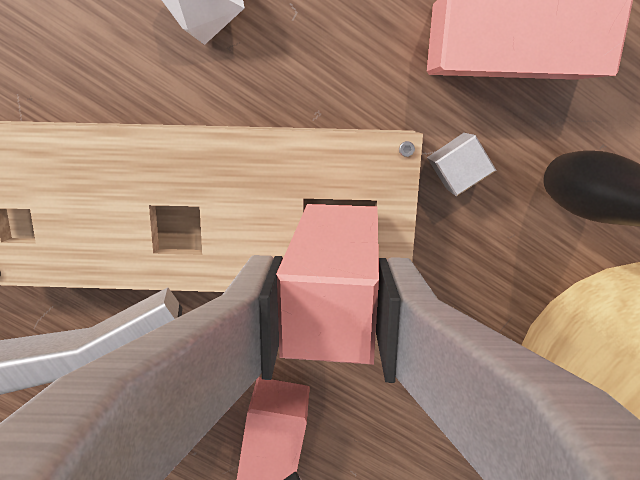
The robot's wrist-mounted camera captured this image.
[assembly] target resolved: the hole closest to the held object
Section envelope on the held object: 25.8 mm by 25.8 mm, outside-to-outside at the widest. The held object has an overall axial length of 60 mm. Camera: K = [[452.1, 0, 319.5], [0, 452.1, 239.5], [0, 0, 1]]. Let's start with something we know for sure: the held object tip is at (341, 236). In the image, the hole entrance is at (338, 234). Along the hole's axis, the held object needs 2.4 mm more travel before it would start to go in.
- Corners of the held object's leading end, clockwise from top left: (310, 206), (374, 208), (371, 266), (311, 263)
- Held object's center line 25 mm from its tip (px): (336, 265)
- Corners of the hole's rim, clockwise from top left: (303, 198), (377, 200), (373, 269), (302, 267)
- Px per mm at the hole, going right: 2.6
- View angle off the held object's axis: 23°
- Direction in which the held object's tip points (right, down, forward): [0.11, -0.38, 0.92]
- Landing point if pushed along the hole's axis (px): (341, 235)
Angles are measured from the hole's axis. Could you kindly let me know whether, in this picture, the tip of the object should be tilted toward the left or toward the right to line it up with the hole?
The tip should be tilted toward the left.
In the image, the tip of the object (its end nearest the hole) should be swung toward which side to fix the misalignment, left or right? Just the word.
left
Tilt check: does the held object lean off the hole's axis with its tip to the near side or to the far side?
Near side
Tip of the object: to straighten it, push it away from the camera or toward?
Away
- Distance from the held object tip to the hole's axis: 0.10 cm
